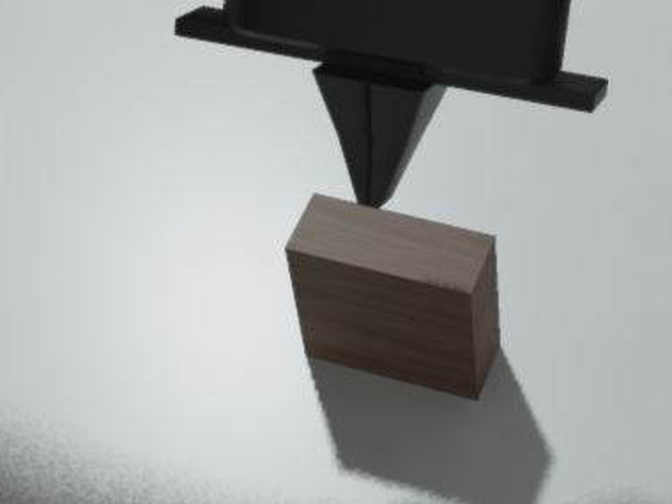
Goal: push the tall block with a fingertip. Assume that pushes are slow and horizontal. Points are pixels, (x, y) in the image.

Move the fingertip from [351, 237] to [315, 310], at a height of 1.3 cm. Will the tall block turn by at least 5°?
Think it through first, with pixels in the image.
In the image, it goes mostly down.
The center of mass is at [396, 298]. Projected to the push's height, it's at [400, 329].
The push's line passes left of the center of mass.
Pushing down, left of the center of mass, turns it counterclockwise.
Answer: Yes.
